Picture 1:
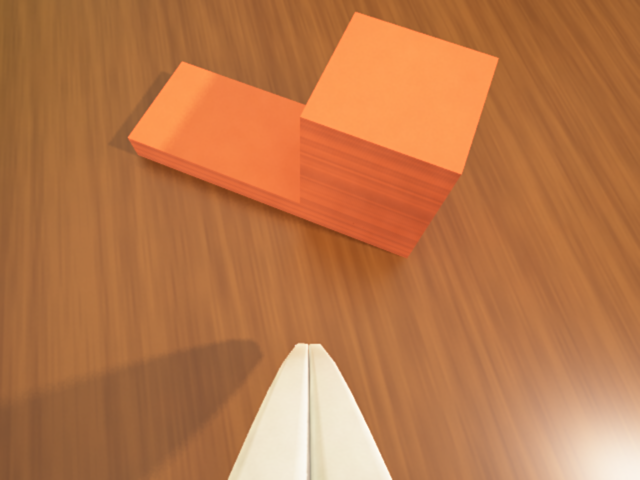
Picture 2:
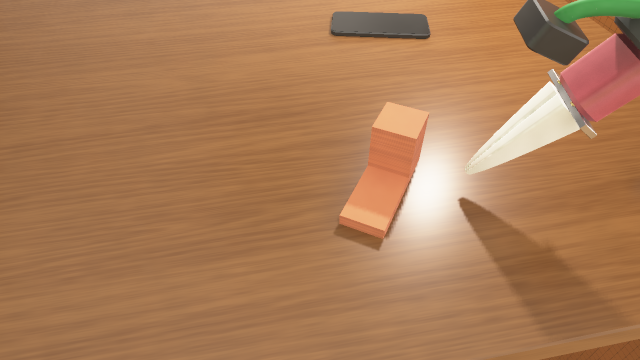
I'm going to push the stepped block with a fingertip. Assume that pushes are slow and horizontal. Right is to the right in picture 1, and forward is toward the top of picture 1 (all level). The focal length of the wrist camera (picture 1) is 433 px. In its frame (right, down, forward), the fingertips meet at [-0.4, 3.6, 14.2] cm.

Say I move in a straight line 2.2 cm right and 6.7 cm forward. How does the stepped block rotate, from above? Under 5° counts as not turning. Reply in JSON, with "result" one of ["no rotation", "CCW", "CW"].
{"result": "CCW"}

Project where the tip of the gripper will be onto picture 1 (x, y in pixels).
[366, 175]

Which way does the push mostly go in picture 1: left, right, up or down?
up
